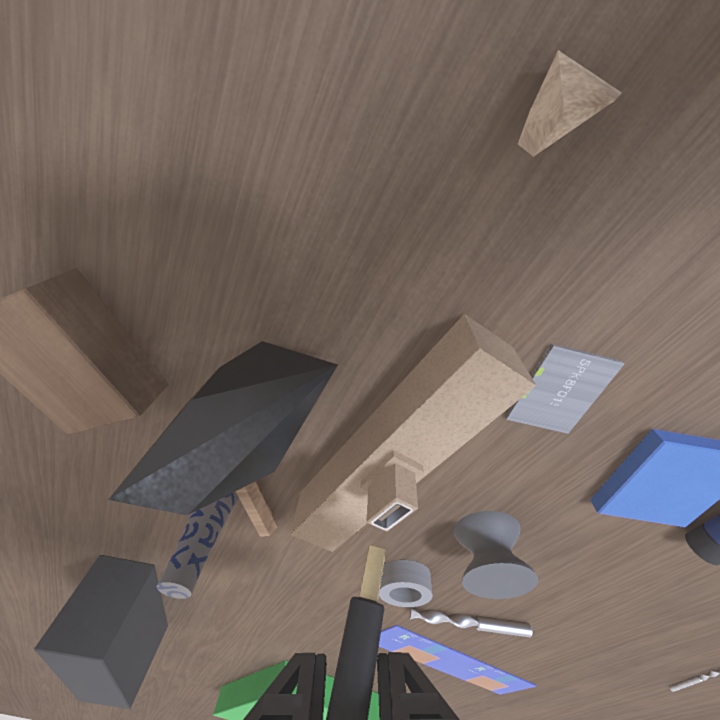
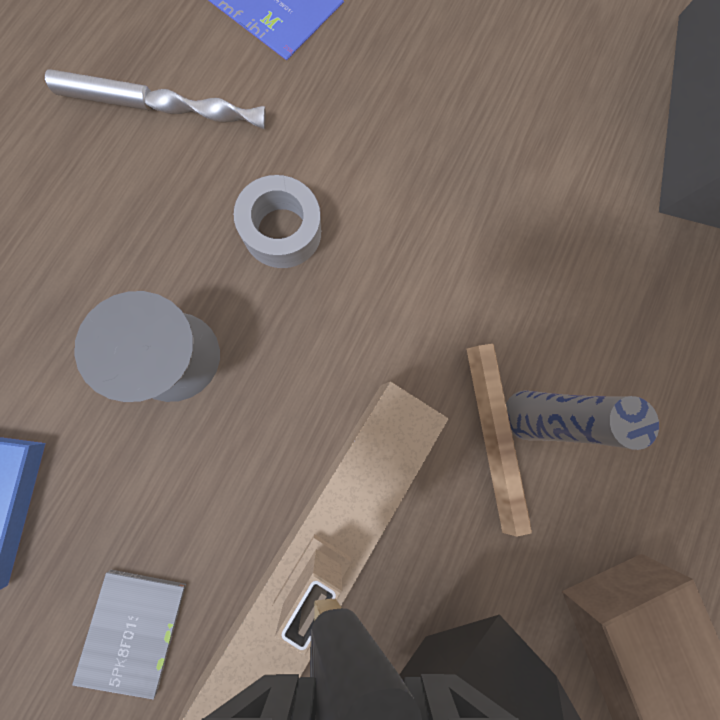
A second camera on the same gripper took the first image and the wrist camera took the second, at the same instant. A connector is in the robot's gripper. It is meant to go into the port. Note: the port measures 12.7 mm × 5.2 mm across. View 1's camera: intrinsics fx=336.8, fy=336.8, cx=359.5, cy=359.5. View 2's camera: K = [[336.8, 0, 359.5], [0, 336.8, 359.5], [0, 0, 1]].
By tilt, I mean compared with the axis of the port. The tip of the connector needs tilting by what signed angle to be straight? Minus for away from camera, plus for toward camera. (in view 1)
-15.0°
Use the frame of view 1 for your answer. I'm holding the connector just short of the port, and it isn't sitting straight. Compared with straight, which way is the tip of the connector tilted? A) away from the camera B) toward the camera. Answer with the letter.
B
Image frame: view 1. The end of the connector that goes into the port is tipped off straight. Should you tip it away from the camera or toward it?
away
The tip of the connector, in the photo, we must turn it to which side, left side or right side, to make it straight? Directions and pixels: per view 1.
left
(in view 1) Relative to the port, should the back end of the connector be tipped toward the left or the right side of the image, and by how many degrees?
Toward the right side, 9.8 degrees
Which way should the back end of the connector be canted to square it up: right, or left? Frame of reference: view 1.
It should be canted right.
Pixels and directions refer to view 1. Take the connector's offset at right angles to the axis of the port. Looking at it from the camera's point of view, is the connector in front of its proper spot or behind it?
behind
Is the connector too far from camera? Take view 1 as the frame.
Yes
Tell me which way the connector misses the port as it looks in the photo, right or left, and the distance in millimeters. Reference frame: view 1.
Left, 4 millimeters
